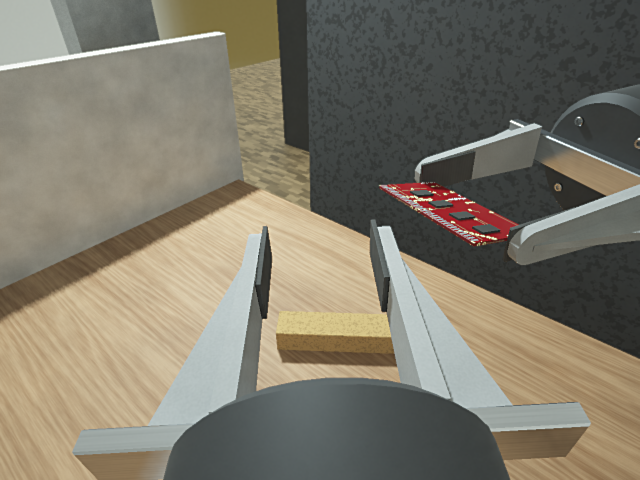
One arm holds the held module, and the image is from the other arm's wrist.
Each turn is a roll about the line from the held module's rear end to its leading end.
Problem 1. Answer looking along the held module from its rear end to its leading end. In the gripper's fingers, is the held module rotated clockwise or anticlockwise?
Clockwise
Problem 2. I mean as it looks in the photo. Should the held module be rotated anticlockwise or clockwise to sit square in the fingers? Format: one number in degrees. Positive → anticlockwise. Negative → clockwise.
-5
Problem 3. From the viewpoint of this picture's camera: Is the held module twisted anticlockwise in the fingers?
Yes
